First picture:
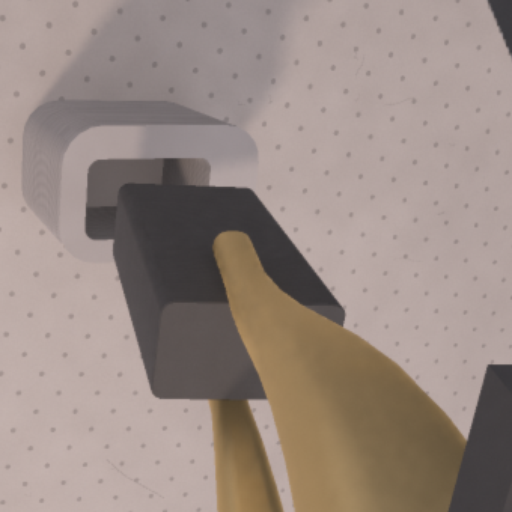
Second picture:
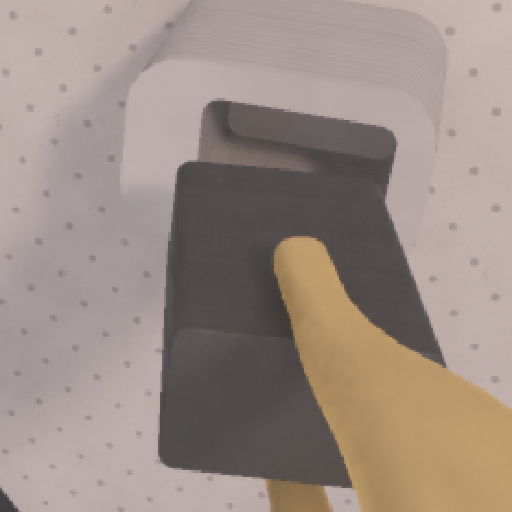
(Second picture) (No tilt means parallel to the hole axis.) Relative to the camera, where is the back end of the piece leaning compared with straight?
Toward the camera
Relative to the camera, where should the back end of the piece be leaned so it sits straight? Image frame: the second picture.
Away from the camera
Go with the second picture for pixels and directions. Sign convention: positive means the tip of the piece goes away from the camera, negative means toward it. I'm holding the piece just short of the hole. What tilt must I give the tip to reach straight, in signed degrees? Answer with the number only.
-8.5
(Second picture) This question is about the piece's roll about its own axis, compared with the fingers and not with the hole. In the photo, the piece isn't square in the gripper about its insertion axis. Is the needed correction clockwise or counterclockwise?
Counterclockwise
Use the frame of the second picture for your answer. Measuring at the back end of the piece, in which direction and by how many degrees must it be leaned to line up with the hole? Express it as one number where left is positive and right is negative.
+10.5°
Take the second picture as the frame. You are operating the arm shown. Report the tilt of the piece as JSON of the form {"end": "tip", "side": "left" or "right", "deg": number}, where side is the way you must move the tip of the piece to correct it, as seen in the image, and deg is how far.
{"end": "tip", "side": "right", "deg": 10.5}
